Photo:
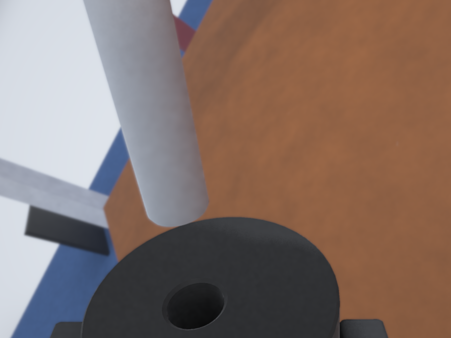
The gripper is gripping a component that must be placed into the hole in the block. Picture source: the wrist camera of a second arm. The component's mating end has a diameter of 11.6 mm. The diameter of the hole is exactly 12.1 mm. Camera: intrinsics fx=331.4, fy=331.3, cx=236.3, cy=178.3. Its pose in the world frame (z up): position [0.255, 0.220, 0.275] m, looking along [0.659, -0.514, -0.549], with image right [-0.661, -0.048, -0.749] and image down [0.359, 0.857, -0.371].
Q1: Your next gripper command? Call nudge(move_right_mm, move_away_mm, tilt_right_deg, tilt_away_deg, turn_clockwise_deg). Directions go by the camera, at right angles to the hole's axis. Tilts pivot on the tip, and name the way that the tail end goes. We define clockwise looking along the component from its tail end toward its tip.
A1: nudge(-1.4, -2.9, 0, 0, 0)
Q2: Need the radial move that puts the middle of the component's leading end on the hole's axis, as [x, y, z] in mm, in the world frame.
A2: [-1.0, 2.7, 1.3]
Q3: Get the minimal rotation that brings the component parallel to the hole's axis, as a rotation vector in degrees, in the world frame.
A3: [0, 0, 0]
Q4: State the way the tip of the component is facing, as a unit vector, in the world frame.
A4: [0.53, 0.52, -0.67]
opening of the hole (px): (194, 301)
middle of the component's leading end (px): (179, 210)
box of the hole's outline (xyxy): [165, 280, 223, 326]
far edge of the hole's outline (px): (190, 281)
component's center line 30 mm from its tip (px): (137, 38)
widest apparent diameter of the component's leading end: 57 px
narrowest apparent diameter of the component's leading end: 28 px
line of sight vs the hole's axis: 45 degrees
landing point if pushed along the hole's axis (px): (198, 290)
